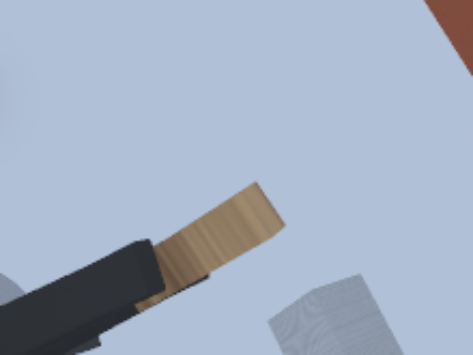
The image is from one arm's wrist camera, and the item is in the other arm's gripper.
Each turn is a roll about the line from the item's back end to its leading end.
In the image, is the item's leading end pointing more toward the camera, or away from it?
Toward
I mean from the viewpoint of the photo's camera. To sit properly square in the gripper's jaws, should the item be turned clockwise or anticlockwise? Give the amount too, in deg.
Clockwise, 17.9 degrees
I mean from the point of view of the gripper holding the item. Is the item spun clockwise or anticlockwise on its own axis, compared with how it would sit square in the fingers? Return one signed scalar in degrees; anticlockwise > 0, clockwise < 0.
-17.9
